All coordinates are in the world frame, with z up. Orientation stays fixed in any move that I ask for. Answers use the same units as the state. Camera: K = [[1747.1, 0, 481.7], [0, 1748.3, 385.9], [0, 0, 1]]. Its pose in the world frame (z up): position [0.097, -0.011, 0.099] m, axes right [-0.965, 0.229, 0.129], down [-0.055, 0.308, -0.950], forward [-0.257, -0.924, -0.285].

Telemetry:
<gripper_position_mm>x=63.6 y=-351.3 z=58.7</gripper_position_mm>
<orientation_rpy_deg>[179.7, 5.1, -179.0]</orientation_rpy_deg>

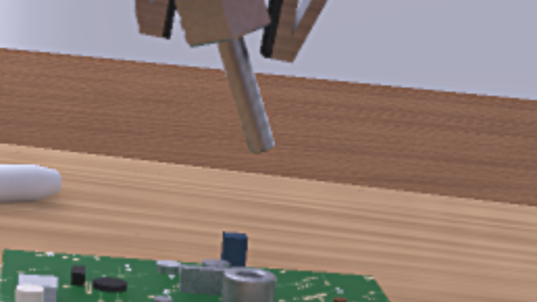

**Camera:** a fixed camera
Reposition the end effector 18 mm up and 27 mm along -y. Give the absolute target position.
x=63.6 y=-378.3 z=76.7
